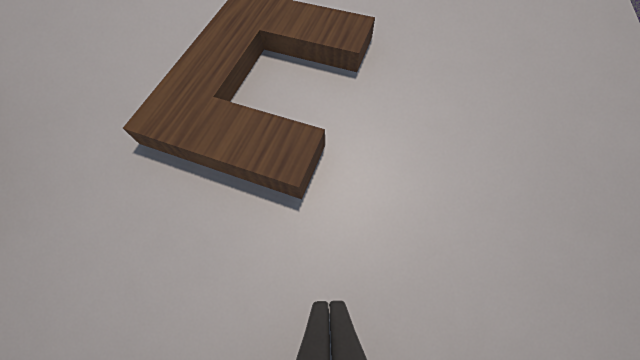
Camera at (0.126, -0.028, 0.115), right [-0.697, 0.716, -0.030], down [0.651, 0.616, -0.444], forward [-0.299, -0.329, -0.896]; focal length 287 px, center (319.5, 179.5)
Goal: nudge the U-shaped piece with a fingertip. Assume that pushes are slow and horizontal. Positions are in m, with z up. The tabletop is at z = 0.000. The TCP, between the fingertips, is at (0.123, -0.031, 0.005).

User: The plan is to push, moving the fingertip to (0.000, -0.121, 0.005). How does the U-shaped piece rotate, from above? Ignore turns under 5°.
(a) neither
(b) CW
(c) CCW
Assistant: c
